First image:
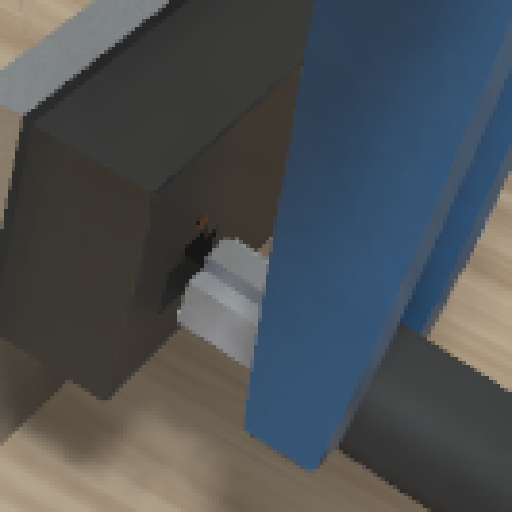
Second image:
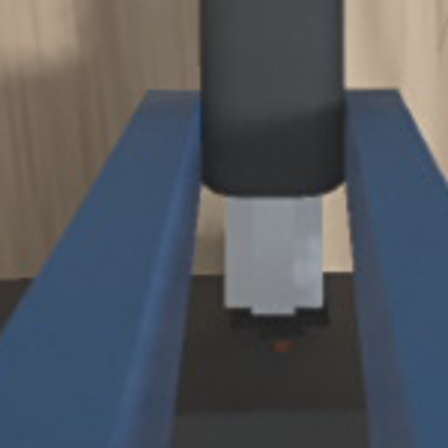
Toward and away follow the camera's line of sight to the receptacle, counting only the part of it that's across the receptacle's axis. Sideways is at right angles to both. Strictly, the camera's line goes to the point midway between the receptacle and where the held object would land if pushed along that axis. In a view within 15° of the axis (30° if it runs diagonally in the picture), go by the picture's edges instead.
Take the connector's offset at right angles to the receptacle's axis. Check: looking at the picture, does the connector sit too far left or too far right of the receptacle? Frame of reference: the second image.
Too far left

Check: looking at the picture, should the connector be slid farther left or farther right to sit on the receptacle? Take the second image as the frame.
Farther right

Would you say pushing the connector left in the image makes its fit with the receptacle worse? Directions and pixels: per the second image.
Yes

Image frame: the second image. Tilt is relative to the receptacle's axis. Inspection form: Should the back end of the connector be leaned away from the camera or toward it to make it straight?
The back end should be leaned 3° toward the camera.
